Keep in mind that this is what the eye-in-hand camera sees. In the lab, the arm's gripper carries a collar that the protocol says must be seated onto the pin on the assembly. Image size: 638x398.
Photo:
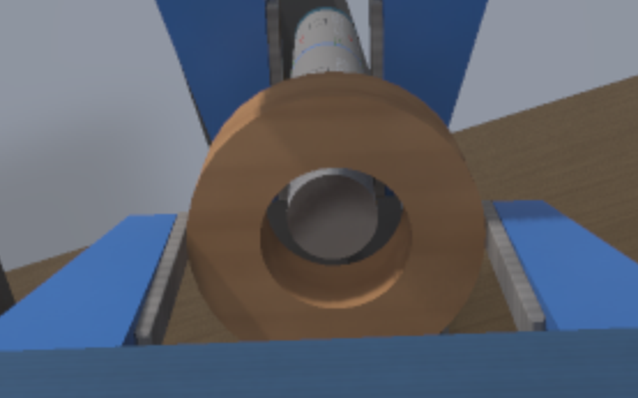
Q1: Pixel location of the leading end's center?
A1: (334,202)
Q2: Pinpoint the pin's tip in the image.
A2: (332,217)
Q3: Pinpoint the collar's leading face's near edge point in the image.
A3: (329,71)
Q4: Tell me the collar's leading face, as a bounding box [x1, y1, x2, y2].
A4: [199, 71, 469, 323]
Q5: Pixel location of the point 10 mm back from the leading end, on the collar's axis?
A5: (335,228)
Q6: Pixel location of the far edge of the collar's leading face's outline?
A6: (339,324)
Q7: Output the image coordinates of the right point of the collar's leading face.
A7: (470,197)
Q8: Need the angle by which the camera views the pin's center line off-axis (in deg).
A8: 23 deg
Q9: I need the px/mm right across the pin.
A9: 6.3
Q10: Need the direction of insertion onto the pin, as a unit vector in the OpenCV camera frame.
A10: [0.00, -0.25, 0.97]
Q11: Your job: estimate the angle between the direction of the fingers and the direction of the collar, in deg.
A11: 0 deg
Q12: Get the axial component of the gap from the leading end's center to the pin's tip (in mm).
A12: 2.3 mm
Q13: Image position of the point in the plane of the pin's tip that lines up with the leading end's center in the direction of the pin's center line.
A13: (334,196)
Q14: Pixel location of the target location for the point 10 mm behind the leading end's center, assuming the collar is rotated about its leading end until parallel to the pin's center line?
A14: (335,228)
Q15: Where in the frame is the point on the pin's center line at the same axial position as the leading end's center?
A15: (332,223)
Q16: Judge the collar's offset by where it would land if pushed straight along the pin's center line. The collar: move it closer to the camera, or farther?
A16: Farther
